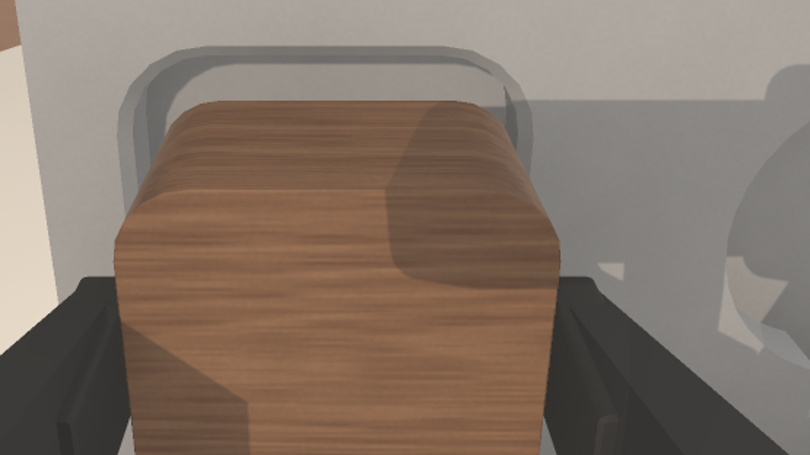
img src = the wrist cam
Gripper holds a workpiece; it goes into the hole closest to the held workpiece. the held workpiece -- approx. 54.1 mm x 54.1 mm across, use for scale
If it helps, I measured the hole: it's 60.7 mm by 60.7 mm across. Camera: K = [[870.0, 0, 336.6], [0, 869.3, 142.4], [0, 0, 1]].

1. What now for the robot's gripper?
It's lined up and straight, so push it straight in.

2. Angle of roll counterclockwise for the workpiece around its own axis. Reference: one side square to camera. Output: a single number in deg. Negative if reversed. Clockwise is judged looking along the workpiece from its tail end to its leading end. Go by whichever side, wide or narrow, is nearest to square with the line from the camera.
0

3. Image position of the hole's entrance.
[325, 237]

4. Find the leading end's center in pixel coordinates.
[337, 257]

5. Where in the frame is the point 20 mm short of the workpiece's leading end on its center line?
[337, 328]

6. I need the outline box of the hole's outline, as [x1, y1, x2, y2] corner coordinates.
[122, 59, 527, 389]

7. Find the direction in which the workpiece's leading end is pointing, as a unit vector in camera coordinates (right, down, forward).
[0.00, -0.38, 0.93]

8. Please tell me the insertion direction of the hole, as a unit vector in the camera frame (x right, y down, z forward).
[0.00, -0.38, 0.92]

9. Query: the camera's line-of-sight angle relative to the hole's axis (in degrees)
29

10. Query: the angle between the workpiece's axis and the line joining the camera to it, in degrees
30

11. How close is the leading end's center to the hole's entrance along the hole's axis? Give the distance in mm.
2.3 mm

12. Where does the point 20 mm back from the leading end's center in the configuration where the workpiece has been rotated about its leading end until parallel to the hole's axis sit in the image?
[337, 328]

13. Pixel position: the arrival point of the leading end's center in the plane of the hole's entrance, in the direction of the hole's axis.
[337, 250]

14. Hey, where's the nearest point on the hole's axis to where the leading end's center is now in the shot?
[325, 244]
